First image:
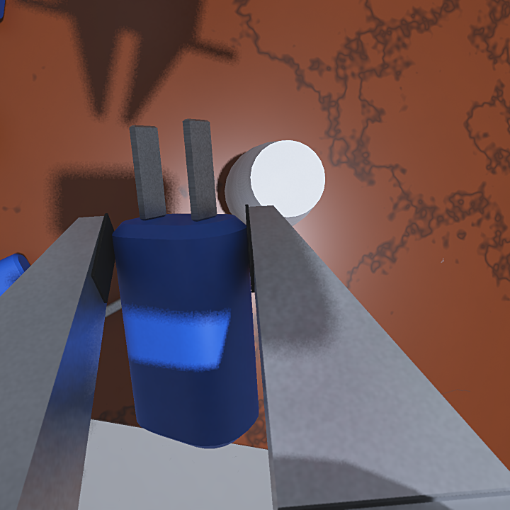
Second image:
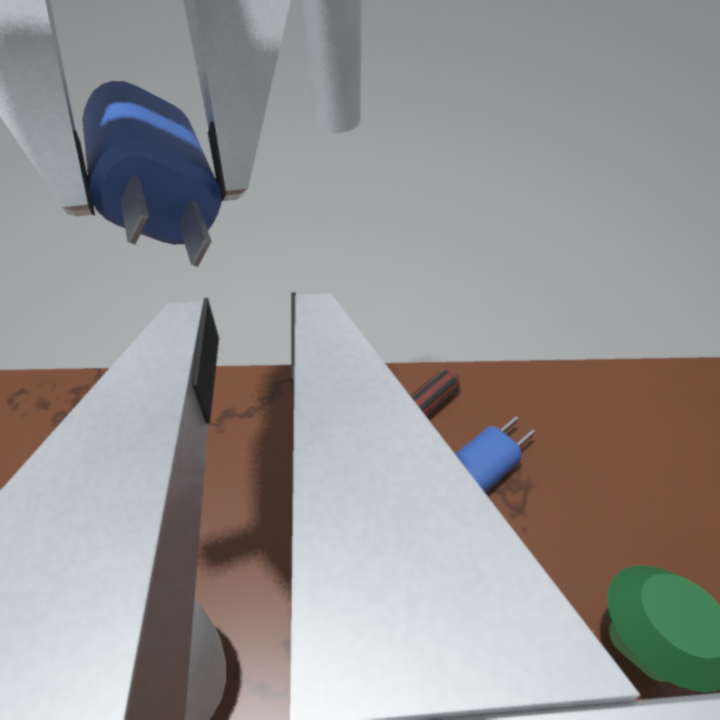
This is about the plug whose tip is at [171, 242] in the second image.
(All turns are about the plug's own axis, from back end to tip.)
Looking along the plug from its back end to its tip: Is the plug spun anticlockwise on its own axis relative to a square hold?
Yes
